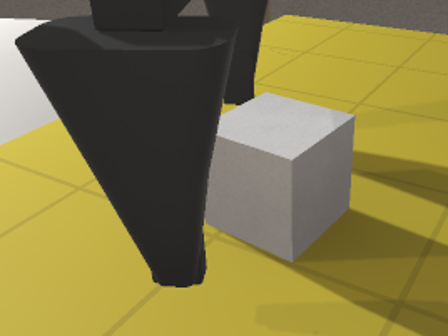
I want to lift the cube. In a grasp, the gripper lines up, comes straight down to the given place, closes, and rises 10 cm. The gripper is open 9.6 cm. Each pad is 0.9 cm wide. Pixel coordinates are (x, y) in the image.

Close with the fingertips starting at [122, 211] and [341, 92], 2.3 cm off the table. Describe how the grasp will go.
It's held firmly, and lifts cleanly.
